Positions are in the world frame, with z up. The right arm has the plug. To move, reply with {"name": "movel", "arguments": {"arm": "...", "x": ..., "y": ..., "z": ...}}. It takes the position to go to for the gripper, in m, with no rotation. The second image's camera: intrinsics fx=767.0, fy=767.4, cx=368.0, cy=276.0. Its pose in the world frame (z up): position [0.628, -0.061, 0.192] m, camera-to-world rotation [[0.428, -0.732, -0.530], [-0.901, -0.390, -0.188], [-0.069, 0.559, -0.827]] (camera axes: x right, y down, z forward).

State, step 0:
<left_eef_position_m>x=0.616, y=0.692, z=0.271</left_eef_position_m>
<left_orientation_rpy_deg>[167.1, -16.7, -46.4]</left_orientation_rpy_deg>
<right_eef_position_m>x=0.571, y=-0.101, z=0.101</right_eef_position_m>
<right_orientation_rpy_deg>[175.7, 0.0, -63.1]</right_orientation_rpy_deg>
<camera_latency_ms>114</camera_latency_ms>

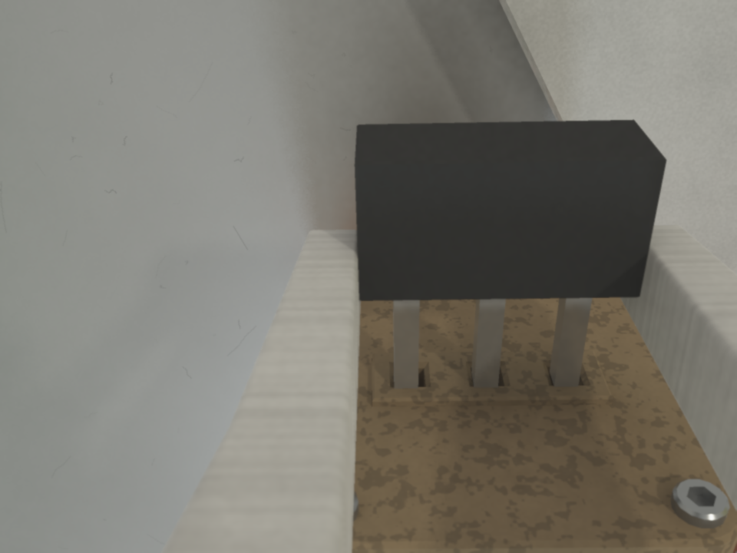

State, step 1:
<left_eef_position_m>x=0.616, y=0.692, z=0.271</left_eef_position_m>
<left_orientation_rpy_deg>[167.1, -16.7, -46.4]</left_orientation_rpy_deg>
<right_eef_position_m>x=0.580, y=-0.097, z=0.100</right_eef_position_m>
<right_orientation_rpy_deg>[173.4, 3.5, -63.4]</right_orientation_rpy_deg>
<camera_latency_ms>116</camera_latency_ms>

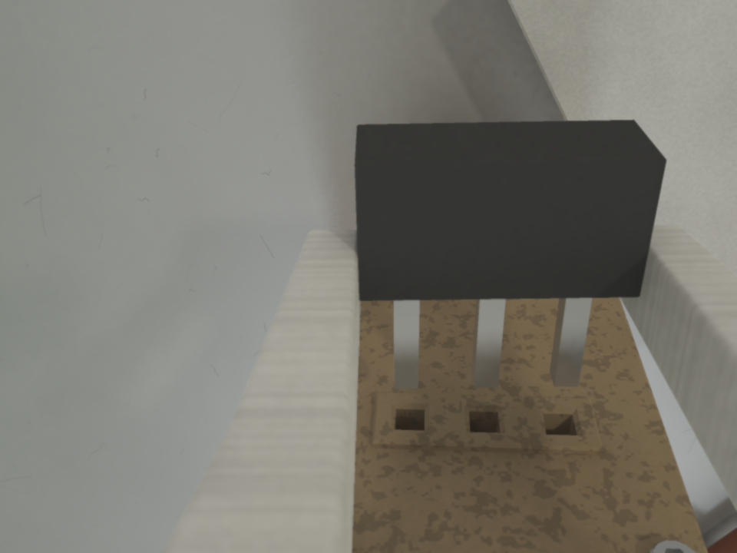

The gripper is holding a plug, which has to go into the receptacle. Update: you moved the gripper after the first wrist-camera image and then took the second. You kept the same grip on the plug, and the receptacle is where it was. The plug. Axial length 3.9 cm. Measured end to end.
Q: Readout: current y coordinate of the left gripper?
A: 0.692 m
